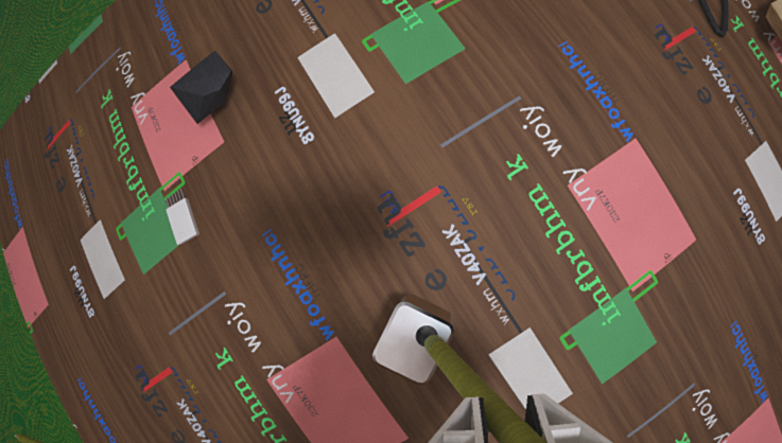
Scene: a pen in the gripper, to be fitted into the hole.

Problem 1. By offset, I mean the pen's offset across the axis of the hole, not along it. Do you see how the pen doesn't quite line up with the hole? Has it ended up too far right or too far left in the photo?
It's ended up too far right.
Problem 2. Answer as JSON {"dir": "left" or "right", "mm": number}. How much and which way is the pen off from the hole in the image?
{"dir": "right", "mm": 3.4}
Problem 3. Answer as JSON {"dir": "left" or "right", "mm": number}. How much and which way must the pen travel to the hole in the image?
{"dir": "left", "mm": 3.4}
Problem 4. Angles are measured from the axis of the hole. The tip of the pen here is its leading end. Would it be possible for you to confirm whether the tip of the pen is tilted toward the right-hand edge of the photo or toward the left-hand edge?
It is tilted toward the left-hand edge.
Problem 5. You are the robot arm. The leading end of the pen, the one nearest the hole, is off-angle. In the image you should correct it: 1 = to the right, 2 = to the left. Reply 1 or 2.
1
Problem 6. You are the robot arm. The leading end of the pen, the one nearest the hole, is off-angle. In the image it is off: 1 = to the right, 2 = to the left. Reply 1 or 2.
2
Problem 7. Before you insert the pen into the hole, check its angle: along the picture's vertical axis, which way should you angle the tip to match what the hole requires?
Down
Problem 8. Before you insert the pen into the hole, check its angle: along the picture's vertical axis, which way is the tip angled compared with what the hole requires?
Up
